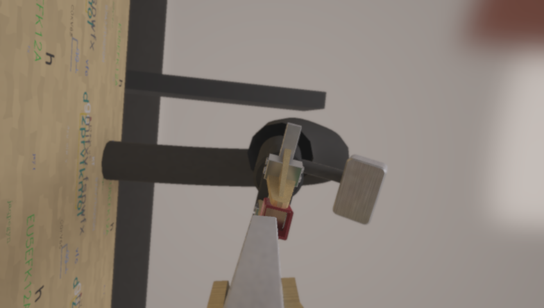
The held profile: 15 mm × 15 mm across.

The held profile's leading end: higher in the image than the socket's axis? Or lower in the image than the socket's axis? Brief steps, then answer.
Tip at (263, 228), socket at (275, 222)
Gap along the axis ≈ 28.5 mm
Pushed straight in, it lands at (263, 220)
Its miss has a component of 2.6 px toward the top of the picture
Scale that way ≈ 1.48 px/mm
Offset = 2.6 / 1.48 = 1.8 mm
Answer: Higher
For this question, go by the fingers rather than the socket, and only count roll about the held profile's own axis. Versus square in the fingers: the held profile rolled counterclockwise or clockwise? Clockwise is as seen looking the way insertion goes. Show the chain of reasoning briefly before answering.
Across its tip, its midline runs from (250, 227) to (275, 229)
Square in the fingers, that would run from (250, 229) to (275, 228)
So it's rolled about 7° clockwise
Answer: Clockwise
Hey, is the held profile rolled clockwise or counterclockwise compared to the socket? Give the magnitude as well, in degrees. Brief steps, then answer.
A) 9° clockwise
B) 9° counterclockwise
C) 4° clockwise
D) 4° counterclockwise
Across its tip, its midline runs from (250, 227) to (275, 229)
Matched to the socket, that would run from (250, 225) to (275, 231)
So it's rolled about 9° counterclockwise
Answer: B
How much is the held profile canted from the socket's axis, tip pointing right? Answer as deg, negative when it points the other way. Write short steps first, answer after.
Tip at (263, 228)
50 mm back along its center line: (260, 250)
If it were straight, that would be at (263, 250)
The difference has a component of 2.4 px left
At about 2.17 px/mm, that's 2.4 / 2.17 = 1.1 mm
Its back end leans asin(1.1 / 50) = 1° that way, so its tip points right
Answer: 1
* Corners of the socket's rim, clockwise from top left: (266, 207), (290, 213), (284, 237), (260, 231)
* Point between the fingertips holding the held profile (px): (255, 288)
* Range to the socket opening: 25.2 cm
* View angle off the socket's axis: 11°
